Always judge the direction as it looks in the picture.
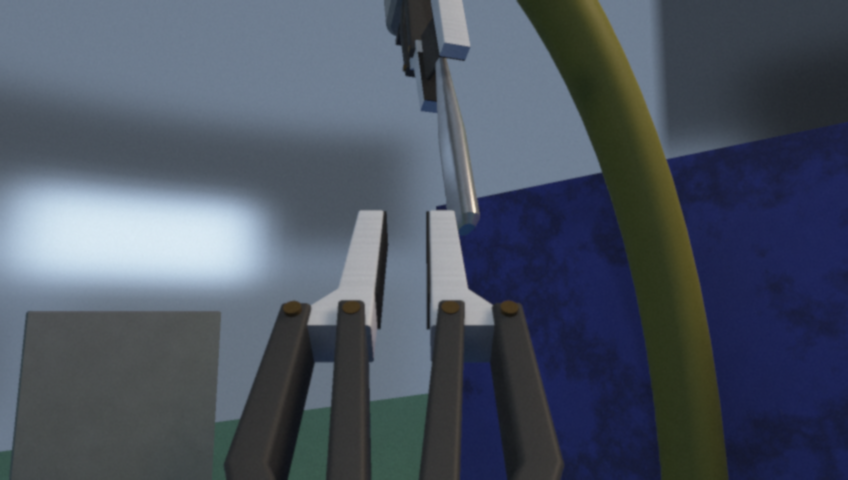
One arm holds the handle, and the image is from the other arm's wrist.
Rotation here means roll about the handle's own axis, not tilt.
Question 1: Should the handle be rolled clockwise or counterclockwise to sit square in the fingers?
Counterclockwise
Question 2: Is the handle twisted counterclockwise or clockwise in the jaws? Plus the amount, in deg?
14.2° clockwise
